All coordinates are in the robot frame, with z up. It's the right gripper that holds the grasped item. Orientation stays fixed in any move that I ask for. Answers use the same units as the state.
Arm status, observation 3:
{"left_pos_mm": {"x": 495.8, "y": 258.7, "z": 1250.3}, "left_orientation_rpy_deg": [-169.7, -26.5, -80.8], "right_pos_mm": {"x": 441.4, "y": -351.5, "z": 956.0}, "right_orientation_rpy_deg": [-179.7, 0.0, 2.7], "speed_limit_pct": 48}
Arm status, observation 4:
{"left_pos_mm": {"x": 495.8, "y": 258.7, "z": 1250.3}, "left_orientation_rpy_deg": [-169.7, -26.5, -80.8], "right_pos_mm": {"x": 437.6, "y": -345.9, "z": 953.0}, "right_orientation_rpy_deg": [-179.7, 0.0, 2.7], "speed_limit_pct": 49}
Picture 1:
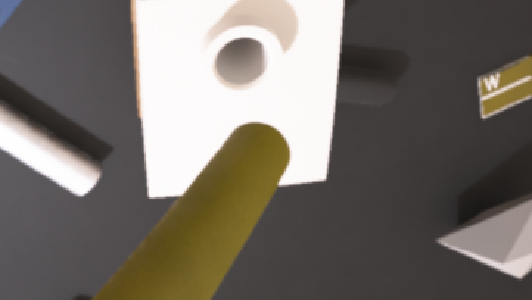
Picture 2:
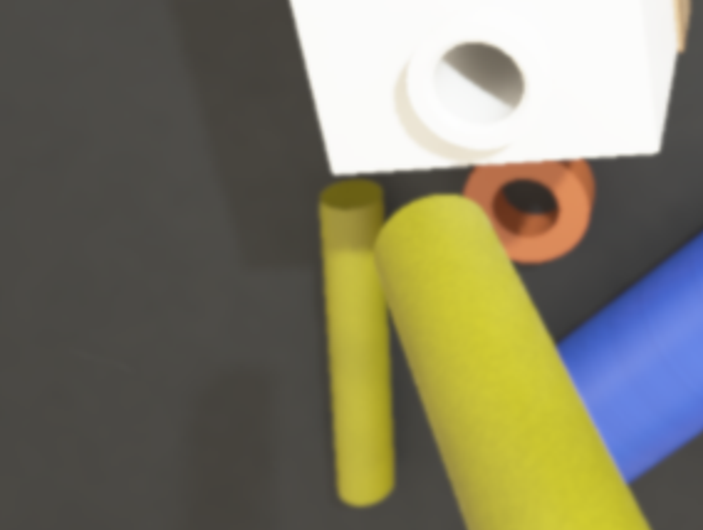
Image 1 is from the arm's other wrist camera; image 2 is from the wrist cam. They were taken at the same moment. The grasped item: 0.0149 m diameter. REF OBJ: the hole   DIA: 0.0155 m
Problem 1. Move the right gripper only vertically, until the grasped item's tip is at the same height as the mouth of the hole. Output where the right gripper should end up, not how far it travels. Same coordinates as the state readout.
{"x": 437.6, "y": -345.9, "z": 909.3}
